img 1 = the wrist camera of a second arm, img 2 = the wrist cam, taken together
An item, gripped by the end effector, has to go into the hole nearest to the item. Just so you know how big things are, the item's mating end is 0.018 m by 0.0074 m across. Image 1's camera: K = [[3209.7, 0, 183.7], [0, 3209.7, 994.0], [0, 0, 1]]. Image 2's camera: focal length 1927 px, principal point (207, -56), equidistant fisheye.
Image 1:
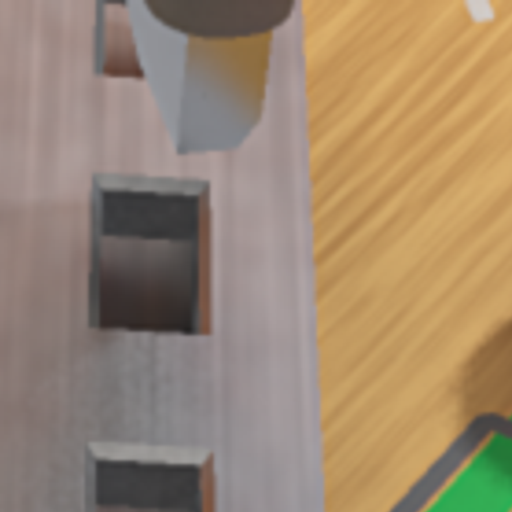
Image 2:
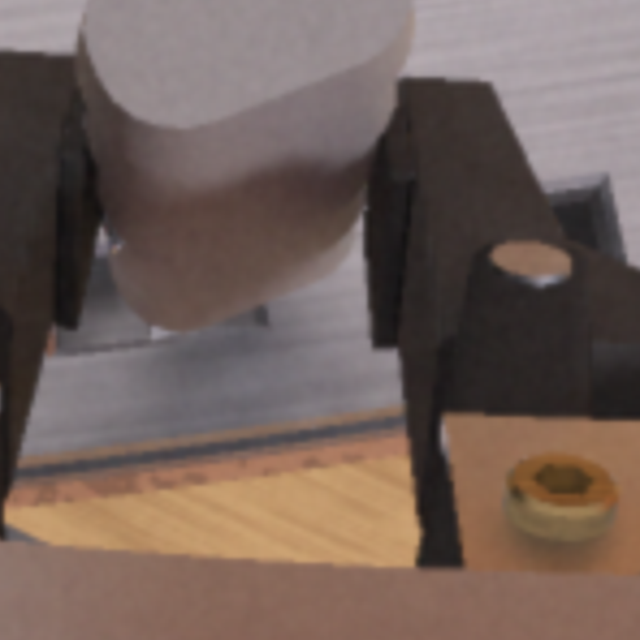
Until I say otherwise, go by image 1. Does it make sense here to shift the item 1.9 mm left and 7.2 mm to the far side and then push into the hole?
Not yet. That move goes the wrong way. Turn the item 15° clockwise, as seen from its tail end. Move the item 1.9 mm left and 7.2 mm to the near side. Then guide it straight in.

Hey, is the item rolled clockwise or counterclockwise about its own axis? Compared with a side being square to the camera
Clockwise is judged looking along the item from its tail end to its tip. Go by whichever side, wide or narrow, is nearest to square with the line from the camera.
counterclockwise

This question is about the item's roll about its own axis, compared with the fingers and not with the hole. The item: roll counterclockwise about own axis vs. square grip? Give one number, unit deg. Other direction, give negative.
27
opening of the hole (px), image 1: (150, 252)
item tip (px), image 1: (187, 105)
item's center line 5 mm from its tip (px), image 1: (192, 57)
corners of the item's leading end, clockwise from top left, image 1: (139, 62), (197, 57), (237, 148), (177, 154)
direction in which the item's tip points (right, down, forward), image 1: [-0.09, 0.61, 0.78]
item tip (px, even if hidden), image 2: (229, 278)
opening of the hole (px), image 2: (151, 291)
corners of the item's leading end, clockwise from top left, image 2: (151, 279), (284, 225), (307, 277), (174, 331)
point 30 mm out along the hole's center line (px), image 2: (143, 205)
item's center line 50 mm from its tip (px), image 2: (241, 97)
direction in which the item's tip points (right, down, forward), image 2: [-0.01, 0.41, 0.91]
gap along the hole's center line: 10.7 mm
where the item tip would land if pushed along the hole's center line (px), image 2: (227, 304)
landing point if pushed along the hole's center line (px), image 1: (177, 203)
